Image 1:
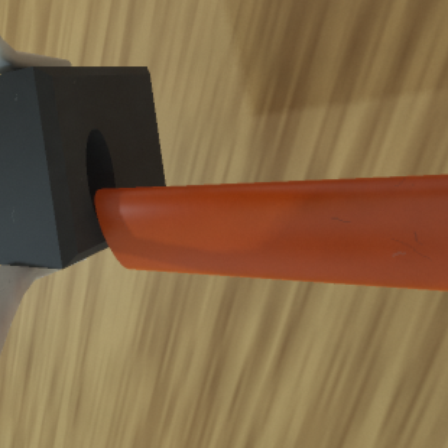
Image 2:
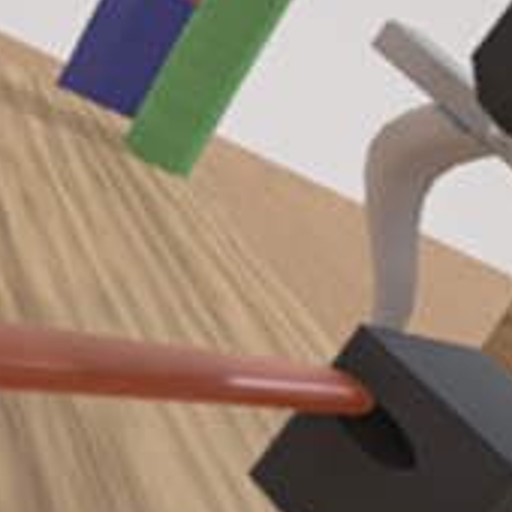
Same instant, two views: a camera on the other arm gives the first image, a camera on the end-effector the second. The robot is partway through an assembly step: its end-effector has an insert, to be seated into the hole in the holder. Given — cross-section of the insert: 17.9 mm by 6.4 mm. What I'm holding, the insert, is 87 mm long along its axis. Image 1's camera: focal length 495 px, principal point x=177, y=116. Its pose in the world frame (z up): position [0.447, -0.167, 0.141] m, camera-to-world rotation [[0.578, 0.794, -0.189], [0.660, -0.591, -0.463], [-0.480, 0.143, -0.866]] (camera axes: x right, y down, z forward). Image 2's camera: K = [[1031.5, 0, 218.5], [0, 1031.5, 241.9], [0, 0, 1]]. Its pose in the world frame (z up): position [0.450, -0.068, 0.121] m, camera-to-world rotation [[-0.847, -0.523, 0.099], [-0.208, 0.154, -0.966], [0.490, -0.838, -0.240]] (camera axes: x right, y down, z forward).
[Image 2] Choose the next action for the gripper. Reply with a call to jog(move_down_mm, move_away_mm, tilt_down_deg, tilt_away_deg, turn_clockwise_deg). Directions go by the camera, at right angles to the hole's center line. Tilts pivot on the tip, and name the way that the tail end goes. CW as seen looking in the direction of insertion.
jog(5.9, -7.9, 0, 0, 22)
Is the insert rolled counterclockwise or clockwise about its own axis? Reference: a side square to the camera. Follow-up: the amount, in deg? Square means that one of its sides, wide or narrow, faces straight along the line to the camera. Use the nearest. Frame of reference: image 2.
13° clockwise
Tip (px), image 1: x=112, y=230
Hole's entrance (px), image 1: x=101, y=178
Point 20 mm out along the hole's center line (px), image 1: x=192, y=173
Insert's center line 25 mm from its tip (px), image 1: x=232, y=231
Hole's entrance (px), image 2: x=372, y=427
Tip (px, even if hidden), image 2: x=328, y=387
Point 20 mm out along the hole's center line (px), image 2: x=307, y=425
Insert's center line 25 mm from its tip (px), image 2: x=242, y=378
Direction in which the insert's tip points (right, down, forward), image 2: [0.58, 0.16, 0.80]
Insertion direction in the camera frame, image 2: [0.58, 0.16, 0.80]
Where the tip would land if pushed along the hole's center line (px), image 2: x=330, y=387
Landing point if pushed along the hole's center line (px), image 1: x=109, y=230
